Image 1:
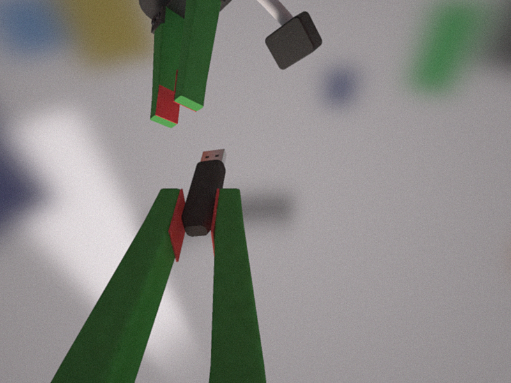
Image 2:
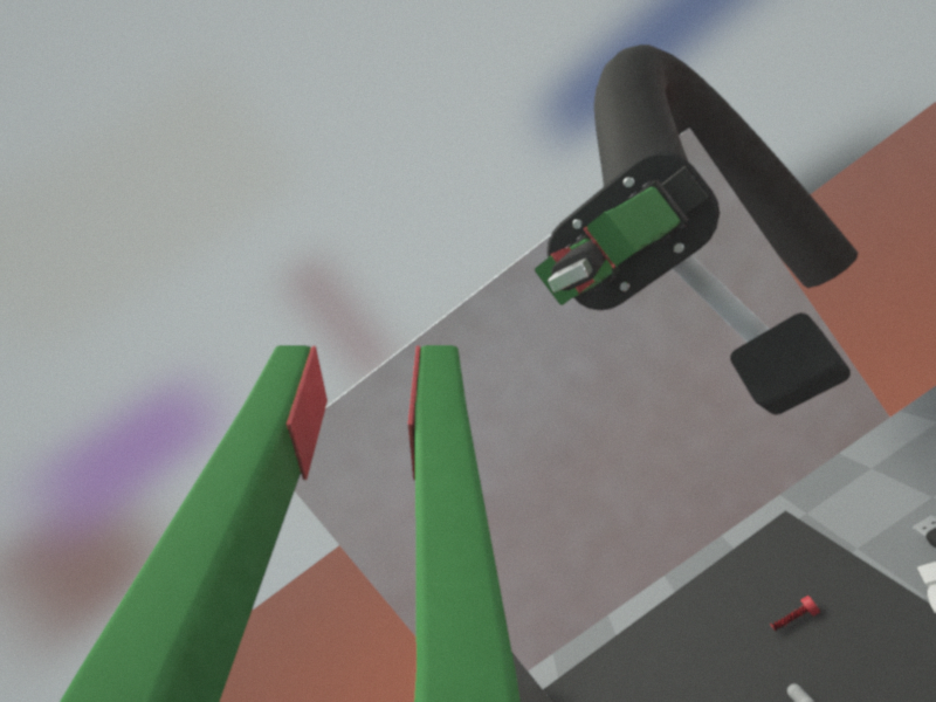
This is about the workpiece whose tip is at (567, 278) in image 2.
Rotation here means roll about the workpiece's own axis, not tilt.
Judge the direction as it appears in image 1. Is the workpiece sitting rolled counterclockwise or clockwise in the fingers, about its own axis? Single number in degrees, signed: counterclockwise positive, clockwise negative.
11.3

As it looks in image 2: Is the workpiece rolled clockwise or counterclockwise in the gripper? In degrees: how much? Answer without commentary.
clockwise, 11.3°

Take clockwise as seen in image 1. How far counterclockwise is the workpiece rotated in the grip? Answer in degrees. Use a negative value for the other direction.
11.3

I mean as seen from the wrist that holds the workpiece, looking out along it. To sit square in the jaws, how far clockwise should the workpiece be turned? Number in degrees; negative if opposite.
11.3
